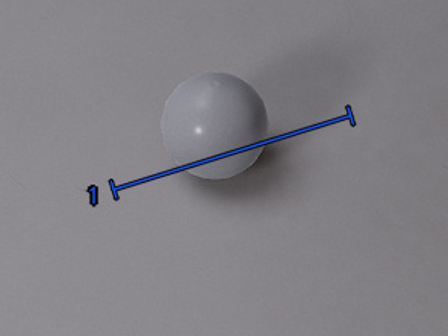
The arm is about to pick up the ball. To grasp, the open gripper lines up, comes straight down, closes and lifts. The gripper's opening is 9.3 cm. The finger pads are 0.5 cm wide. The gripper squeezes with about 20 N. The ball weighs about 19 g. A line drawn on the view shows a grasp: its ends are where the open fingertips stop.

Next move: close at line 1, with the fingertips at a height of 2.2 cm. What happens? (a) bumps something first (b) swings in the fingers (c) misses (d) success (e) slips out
e
